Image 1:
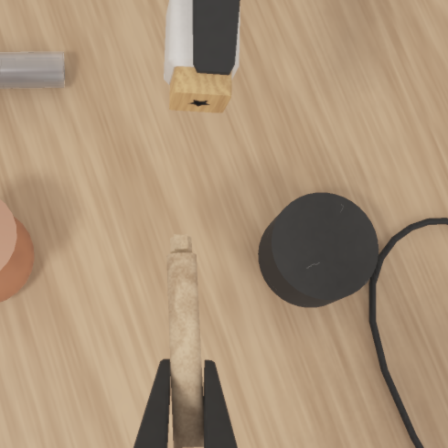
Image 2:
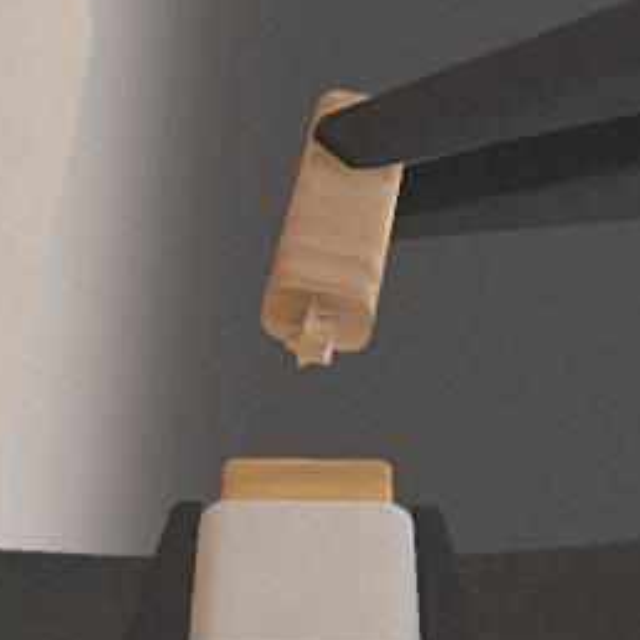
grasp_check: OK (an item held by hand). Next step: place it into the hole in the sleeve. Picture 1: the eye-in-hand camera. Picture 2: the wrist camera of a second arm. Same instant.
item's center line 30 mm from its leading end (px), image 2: (349, 179)
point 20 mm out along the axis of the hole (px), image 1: (196, 191)

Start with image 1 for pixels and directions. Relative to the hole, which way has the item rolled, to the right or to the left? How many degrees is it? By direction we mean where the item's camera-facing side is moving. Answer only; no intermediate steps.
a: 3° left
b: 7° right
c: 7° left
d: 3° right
c
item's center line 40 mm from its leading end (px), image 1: (188, 434)
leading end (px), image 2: (309, 349)
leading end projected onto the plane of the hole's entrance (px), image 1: (185, 102)
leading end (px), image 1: (180, 236)
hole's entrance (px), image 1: (199, 103)

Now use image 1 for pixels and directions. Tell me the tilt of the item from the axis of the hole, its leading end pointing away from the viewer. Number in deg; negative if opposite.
7

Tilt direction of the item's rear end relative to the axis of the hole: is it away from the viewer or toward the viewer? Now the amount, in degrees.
toward, 7°
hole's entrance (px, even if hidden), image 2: (306, 525)
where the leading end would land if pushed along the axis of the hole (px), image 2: (305, 558)

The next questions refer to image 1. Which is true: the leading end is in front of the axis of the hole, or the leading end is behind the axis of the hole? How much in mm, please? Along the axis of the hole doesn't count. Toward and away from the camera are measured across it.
in front, 0.4 mm
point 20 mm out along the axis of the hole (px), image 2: (309, 380)

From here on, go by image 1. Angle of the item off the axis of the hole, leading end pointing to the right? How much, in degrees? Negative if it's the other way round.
-4

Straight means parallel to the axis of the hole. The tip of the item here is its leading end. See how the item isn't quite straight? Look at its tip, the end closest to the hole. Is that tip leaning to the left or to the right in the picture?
Left
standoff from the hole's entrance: 29.8 mm
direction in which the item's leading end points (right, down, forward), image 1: [-0.04, -0.94, 0.33]
